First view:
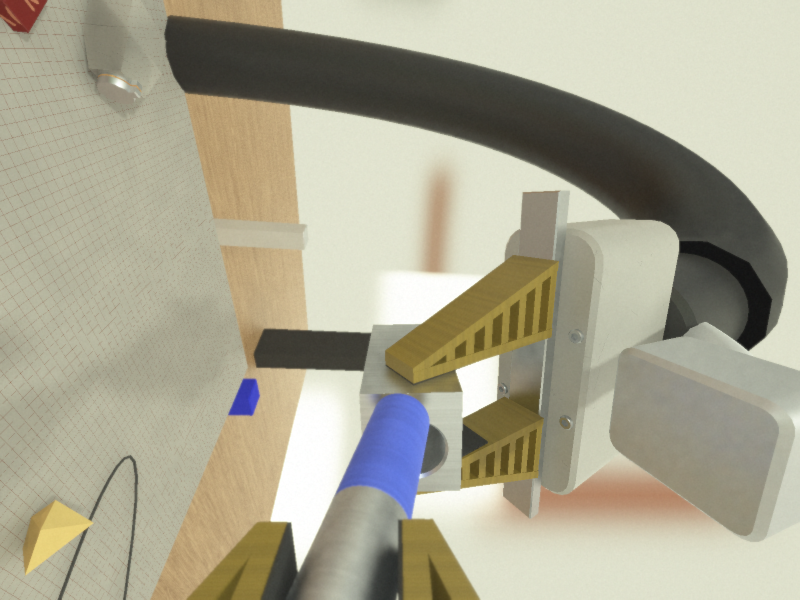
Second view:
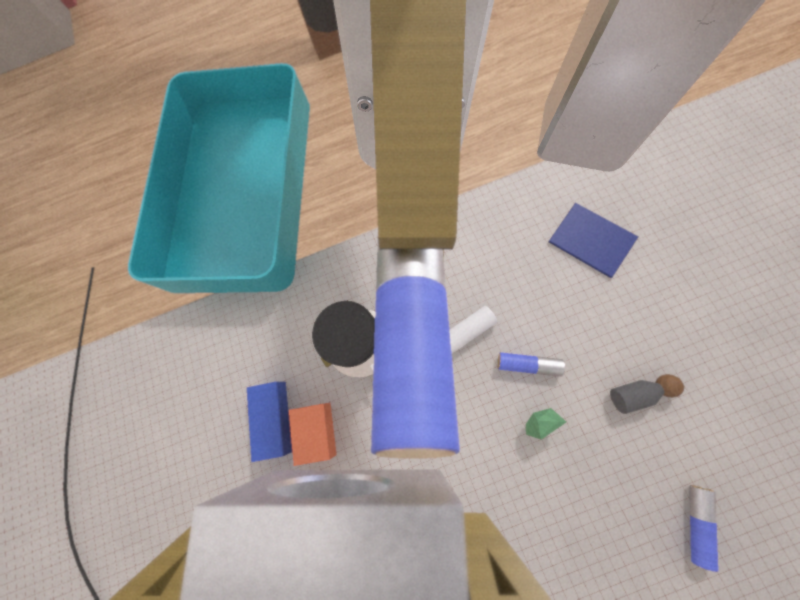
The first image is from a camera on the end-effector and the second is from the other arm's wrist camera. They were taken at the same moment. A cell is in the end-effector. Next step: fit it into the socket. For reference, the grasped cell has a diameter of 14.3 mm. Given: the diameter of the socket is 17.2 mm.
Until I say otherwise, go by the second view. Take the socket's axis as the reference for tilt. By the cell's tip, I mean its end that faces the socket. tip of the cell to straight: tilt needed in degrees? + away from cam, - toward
+11.5°

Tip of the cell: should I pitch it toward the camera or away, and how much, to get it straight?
Away, 11.5°
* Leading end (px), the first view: x=401, y=418
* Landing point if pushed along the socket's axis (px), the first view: x=401, y=409
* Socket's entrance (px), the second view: x=333, y=484

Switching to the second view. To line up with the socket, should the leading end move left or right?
Left

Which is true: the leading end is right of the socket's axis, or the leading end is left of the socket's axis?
Right
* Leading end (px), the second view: x=415, y=454
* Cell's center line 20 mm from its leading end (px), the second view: x=412, y=339
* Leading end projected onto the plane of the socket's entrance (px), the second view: x=415, y=479

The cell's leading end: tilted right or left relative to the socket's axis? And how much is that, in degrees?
0.9° left
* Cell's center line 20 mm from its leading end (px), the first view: x=382, y=477
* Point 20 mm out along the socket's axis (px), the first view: x=418, y=513
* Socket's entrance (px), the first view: x=414, y=450
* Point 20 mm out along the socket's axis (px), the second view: x=339, y=351
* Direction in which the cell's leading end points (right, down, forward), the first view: [0.20, -0.26, 0.94]

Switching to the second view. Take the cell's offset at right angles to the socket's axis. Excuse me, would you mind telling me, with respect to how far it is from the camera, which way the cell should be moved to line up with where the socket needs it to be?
Nearer the camera

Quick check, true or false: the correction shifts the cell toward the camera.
True
